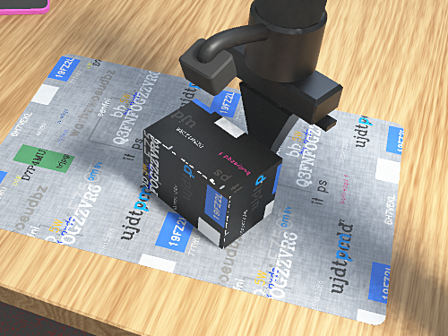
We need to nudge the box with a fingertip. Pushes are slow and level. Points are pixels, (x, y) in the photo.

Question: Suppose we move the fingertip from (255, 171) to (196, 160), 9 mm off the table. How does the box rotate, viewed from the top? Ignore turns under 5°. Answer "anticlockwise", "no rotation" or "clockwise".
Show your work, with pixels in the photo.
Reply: In the photo, it goes mostly left.
The center of mass is at (209, 172). Projected to the push's height, it's at (207, 191).
The push's line passes above the center of mass.
Pushing left, above the center of mass, turns it counterclockwise.
Answer: anticlockwise
